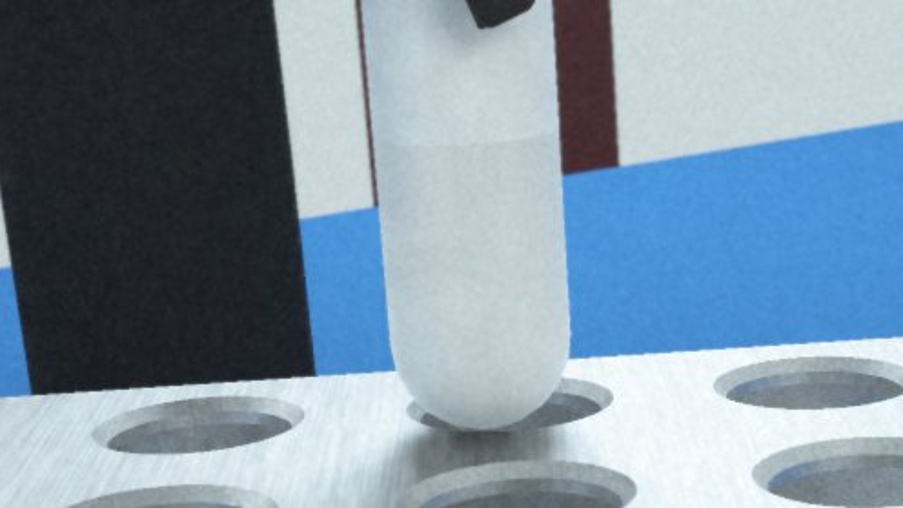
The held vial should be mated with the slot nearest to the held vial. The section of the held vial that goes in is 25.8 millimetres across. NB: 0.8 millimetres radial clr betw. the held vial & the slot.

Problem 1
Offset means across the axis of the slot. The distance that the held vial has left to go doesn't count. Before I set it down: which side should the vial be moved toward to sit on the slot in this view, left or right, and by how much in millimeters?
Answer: Right, 3.7 millimeters
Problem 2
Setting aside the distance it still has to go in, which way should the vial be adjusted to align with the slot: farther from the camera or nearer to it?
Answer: Farther
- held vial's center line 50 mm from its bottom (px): (461, 75)
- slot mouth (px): (510, 402)
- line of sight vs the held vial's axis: 75°
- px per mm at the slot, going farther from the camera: 1.7
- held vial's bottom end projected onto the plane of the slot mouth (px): (486, 425)
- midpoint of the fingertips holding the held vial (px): (474, 10)
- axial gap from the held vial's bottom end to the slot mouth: 0.2 mm
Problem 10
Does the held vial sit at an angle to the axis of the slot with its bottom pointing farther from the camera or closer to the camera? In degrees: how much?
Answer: 0°
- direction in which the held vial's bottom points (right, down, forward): [0.04, 0.95, 0.31]
